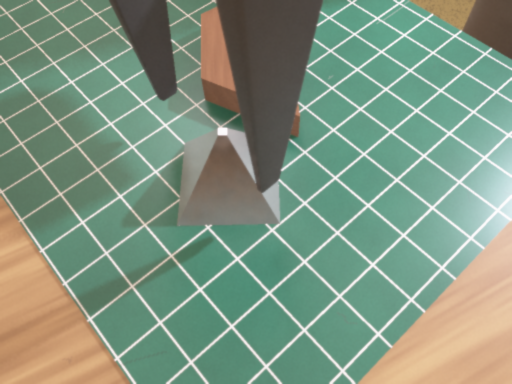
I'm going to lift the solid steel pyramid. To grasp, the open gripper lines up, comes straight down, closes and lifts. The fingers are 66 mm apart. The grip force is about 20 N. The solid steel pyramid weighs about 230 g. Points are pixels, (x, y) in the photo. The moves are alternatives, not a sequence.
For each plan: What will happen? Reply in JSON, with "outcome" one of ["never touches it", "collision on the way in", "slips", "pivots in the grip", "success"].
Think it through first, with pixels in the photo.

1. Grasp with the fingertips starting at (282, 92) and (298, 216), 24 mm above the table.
Way in: clear.
Between the pads: nothing. They close 13 mm to the side of it.
Answer: {"outcome": "never touches it"}

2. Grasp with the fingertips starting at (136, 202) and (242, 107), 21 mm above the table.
Way in: clear.
The fingers overlap it by 10 mm from their tips.
They meet a corner or a slope.
That's too steep for friction to hold.
Answer: {"outcome": "slips"}
